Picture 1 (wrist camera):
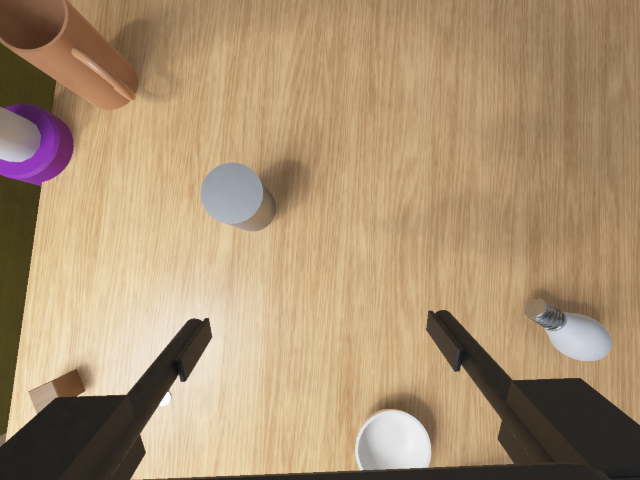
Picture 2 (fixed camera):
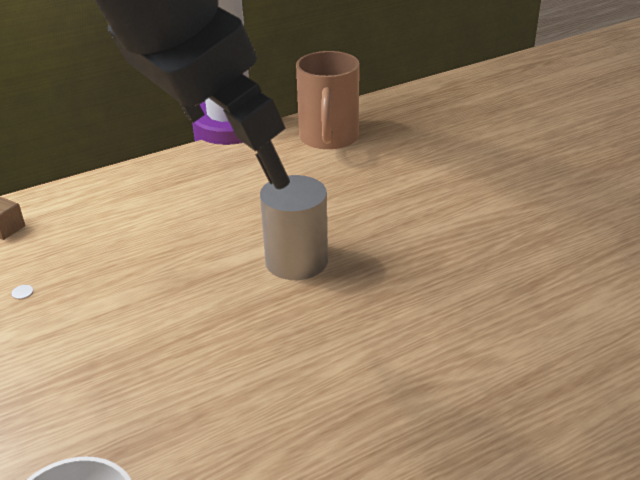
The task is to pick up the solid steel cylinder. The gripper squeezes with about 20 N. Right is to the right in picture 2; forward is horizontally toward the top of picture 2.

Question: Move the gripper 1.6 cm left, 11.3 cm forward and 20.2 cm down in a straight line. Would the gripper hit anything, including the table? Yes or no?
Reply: Yes
